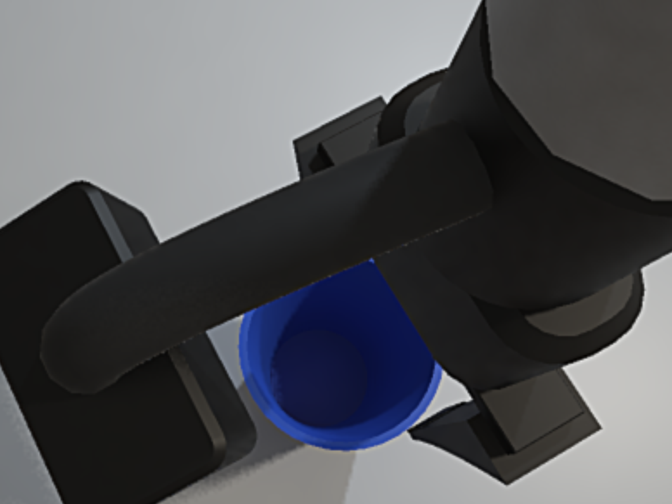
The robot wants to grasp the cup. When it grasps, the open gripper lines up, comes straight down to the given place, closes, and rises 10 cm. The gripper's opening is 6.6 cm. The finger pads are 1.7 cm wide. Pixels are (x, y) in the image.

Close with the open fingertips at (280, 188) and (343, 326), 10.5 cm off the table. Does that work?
No.
